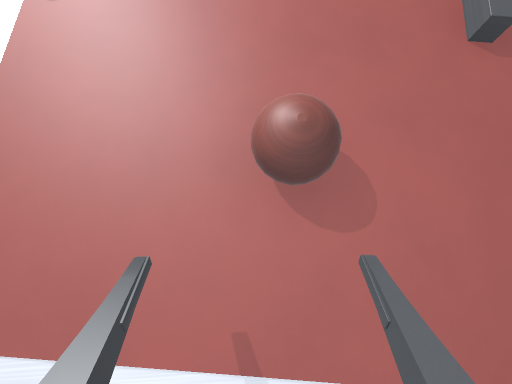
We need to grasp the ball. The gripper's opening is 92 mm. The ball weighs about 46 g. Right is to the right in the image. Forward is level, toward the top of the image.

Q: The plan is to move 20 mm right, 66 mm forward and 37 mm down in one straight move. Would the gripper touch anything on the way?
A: No.

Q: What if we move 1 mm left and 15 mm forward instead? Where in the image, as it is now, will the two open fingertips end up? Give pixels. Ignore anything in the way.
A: [151, 225] and [352, 224]

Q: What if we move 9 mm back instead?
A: [148, 282] and [361, 280]

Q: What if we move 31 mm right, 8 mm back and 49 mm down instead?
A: [230, 275] and [382, 274]

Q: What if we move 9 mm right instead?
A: [170, 259] and [379, 258]
